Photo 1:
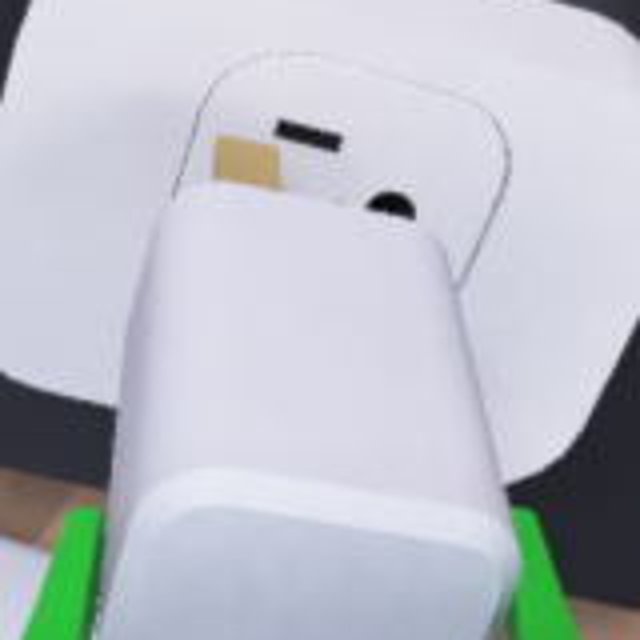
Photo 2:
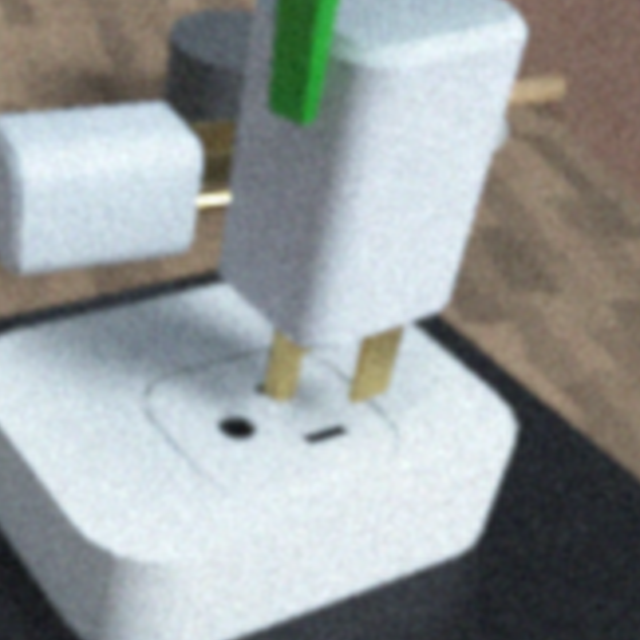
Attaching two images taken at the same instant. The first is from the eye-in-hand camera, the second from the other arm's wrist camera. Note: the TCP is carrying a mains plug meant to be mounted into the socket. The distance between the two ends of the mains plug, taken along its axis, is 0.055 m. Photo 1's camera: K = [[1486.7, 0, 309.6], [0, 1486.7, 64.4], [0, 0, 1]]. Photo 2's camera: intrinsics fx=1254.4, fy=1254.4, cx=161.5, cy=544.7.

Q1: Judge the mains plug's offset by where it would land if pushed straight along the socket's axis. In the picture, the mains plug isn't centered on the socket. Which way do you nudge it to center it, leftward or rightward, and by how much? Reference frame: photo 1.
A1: Rightward, 5.9 mm
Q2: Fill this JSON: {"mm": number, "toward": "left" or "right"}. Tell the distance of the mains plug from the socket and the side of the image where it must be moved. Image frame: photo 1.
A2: {"mm": 5.9, "toward": "right"}
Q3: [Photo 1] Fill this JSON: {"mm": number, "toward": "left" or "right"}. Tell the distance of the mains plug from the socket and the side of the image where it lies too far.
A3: {"mm": 5.9, "toward": "left"}
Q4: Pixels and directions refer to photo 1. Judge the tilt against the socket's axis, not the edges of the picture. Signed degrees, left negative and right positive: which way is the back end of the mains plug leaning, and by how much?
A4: +2°
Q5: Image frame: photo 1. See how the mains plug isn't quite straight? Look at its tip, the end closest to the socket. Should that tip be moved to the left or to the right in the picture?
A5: Right
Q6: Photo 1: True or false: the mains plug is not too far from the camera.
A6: True
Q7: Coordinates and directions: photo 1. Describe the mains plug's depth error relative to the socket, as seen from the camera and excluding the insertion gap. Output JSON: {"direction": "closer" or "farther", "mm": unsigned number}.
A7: {"direction": "closer", "mm": 2.0}
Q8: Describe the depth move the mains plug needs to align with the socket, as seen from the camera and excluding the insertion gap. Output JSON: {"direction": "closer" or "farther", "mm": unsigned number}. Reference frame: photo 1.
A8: {"direction": "farther", "mm": 2.0}
